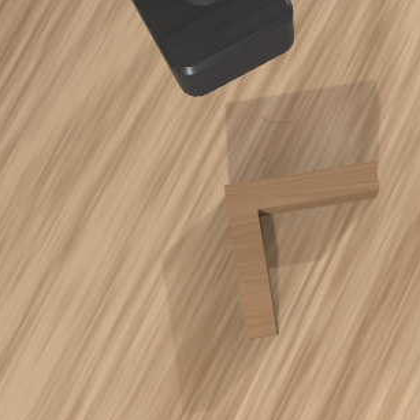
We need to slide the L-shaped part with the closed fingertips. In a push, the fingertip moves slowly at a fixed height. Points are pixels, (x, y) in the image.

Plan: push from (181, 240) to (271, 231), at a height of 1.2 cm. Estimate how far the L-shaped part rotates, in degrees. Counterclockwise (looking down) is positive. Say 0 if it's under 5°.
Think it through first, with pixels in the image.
In the image, it goes mostly right.
The center of mass is at (280, 228).
The push's line passes through the center of mass.
Pushing right, through the center of mass, slides it with almost no turn.
Answer: 0
